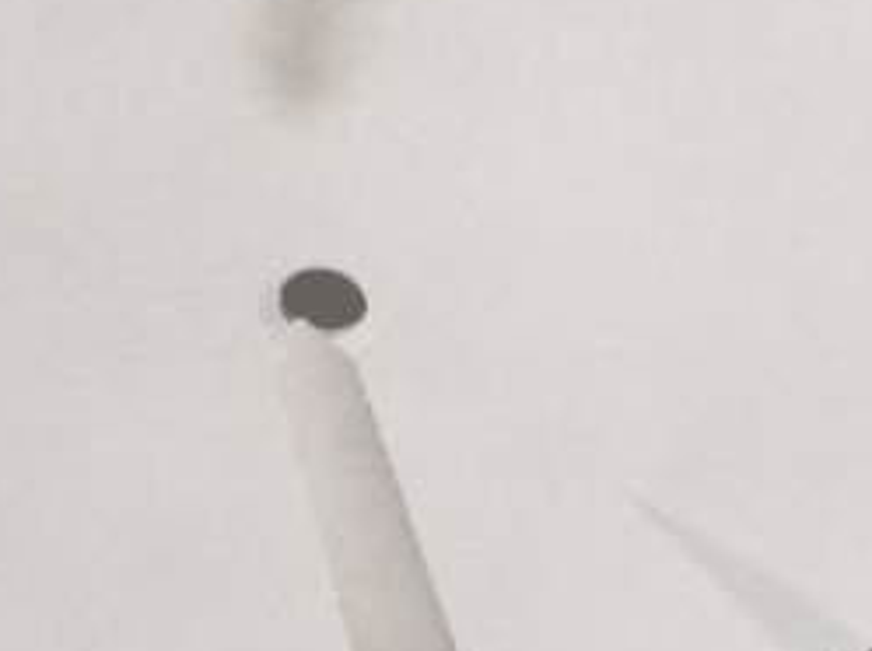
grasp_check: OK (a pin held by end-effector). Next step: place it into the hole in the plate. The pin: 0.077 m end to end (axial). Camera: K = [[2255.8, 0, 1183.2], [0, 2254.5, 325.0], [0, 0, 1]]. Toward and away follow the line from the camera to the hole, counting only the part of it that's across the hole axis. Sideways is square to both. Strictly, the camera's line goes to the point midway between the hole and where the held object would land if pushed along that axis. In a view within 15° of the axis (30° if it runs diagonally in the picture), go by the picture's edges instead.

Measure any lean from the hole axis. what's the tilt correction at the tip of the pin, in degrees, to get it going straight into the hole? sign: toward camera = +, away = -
+9.0°
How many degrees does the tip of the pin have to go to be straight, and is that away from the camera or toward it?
9.0°, toward the camera
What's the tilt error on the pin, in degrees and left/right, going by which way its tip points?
16.2° left
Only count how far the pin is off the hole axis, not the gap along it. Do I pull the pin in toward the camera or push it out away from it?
Push it out away from the camera, 7.3 mm.
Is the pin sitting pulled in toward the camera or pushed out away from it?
Pulled in toward the camera, 7.3 mm.
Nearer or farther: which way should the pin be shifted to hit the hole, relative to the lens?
Farther
